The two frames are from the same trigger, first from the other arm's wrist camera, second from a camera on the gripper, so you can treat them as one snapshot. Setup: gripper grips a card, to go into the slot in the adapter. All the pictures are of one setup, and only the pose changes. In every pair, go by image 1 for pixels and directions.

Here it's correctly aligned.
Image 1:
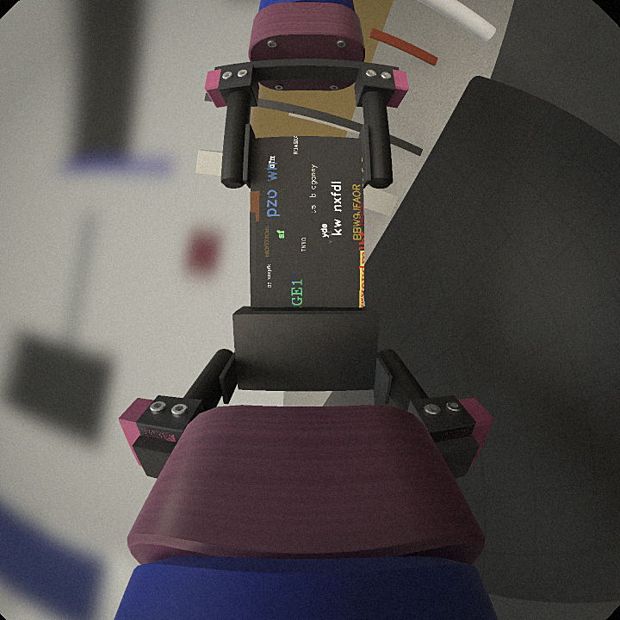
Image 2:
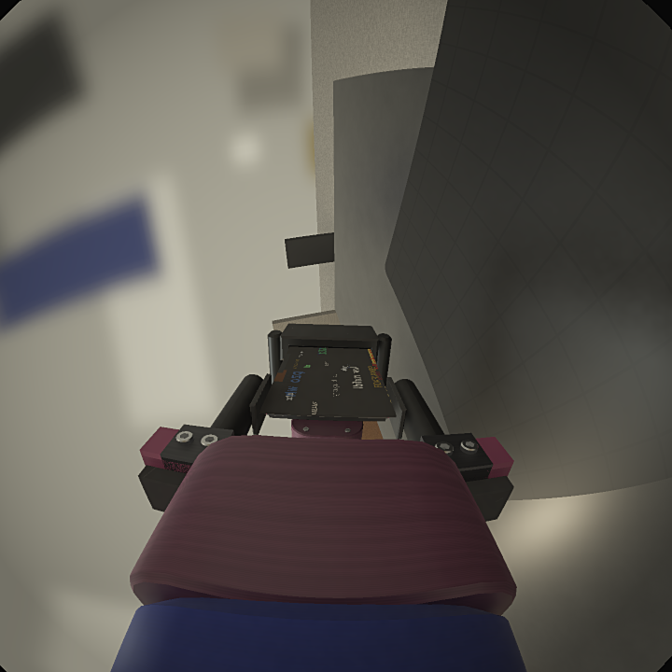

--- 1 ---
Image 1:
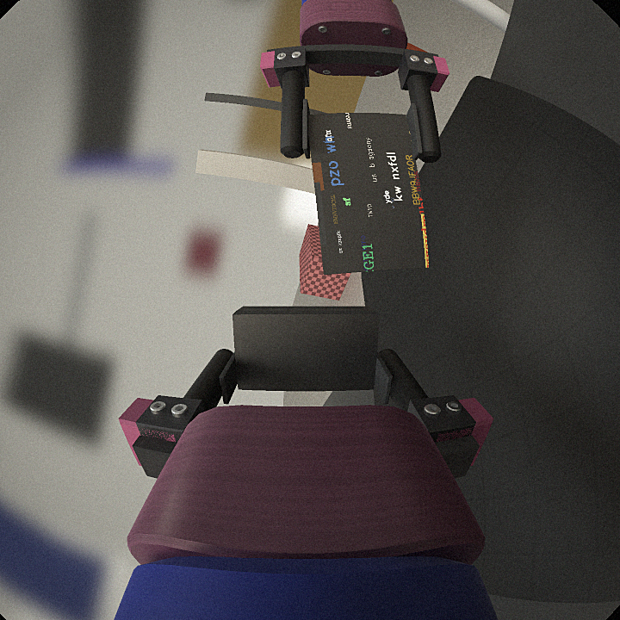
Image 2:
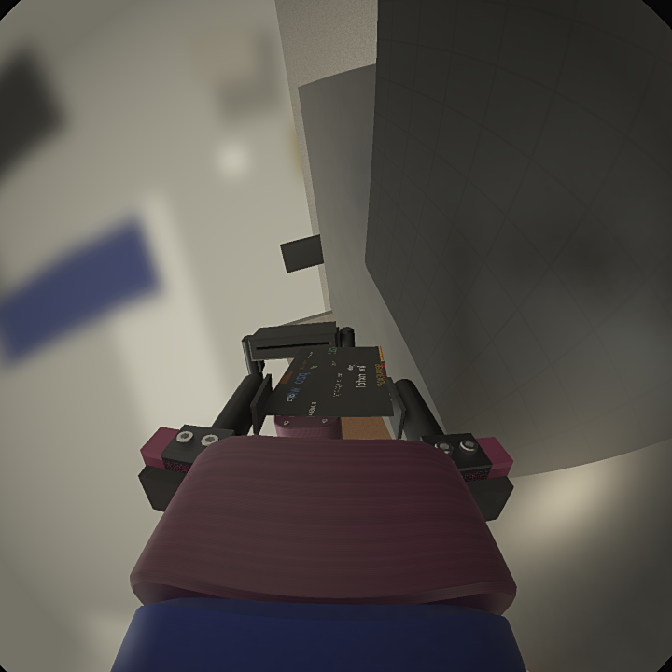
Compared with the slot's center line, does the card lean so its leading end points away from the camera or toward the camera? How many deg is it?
1° away
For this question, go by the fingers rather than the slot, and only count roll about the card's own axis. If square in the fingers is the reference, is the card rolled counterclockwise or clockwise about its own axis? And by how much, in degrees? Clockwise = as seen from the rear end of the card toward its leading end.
5° counterclockwise
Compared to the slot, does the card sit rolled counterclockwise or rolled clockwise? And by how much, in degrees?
2° clockwise
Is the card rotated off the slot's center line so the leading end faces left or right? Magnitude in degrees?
6° right

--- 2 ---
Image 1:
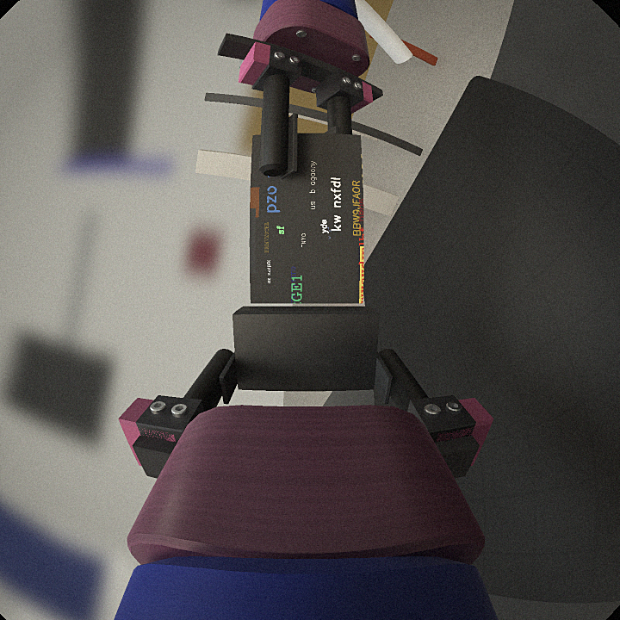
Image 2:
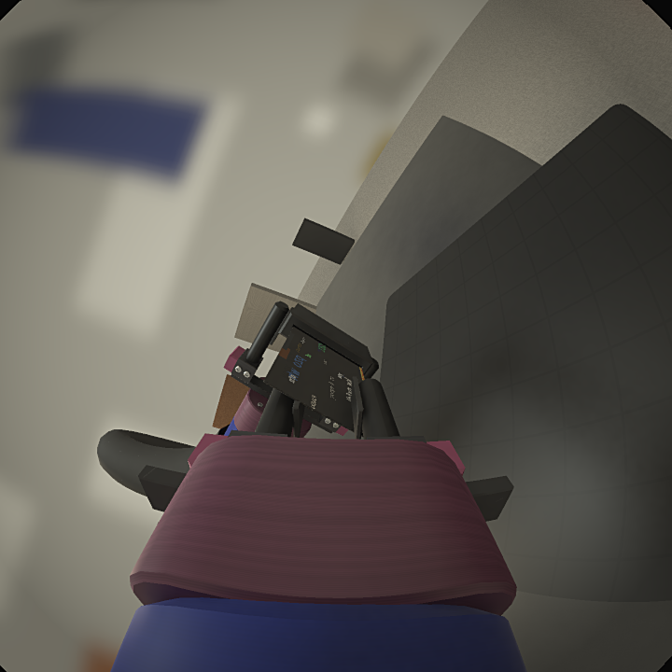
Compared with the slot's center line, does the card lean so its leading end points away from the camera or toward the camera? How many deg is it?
0°
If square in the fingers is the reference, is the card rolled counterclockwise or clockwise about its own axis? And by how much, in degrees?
31° clockwise
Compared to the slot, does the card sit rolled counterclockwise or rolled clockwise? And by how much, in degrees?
0°
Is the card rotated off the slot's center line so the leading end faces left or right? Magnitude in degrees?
0°

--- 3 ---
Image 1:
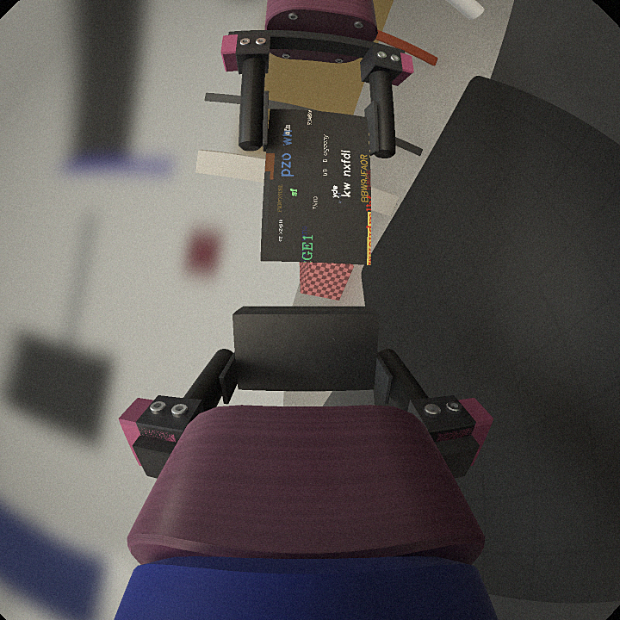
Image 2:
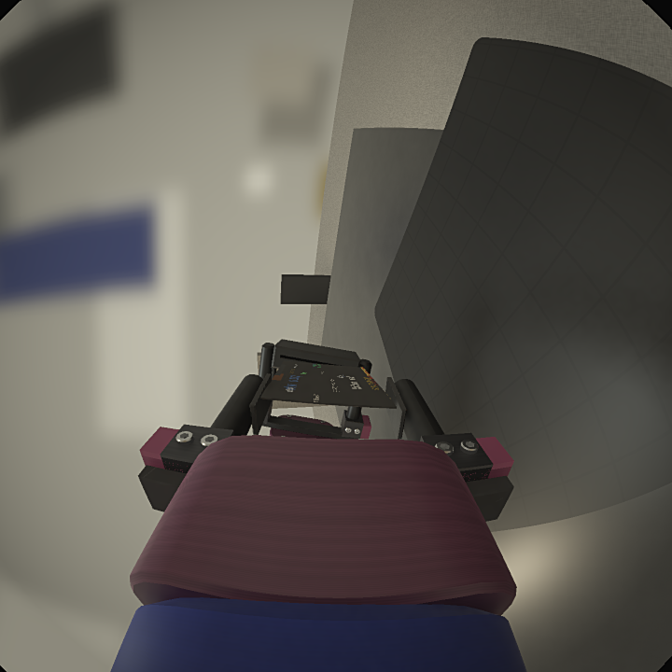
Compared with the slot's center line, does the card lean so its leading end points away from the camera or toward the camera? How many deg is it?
3° toward
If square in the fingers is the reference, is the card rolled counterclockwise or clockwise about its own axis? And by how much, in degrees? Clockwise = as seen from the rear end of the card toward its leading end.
4° clockwise
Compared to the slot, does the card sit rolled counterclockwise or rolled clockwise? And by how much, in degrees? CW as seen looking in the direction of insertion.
5° counterclockwise
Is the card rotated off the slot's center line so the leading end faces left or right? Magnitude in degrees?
2° left
